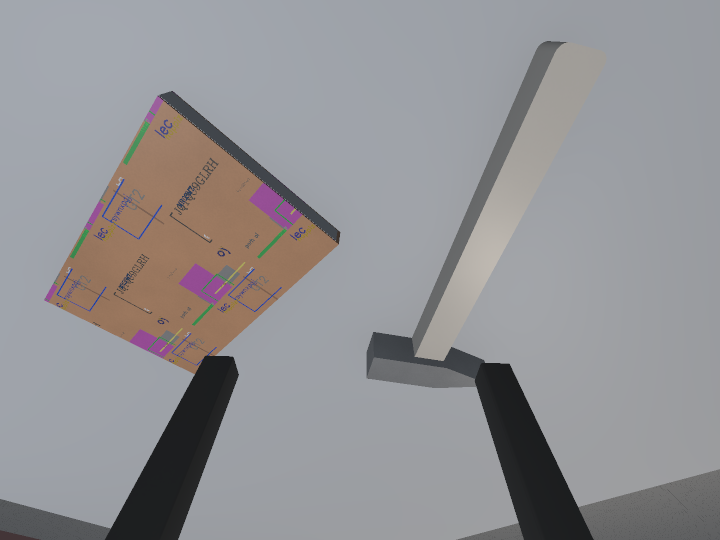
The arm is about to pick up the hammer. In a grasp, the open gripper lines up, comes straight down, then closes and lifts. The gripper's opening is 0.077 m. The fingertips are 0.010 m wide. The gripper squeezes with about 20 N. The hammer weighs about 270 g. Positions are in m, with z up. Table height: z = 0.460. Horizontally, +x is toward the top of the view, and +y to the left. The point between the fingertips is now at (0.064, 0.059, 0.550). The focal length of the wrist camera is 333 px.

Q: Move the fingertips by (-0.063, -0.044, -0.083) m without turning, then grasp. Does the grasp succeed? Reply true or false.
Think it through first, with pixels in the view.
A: Open fingertips: (369, 324) and (491, 327)
Their height above the table: 0.008 m
Way in: clear.
The fingers overlap it by 0.009 m from their tips.
Width at the pads: 0.019 m
Once gripped, the pads press on it about 5° from head-on.
Weight: about 270 g
Center of mass: (424, 350), 0.021 m horizontally from the middle of where it's gripped
The pads can hold that.
Answer: true
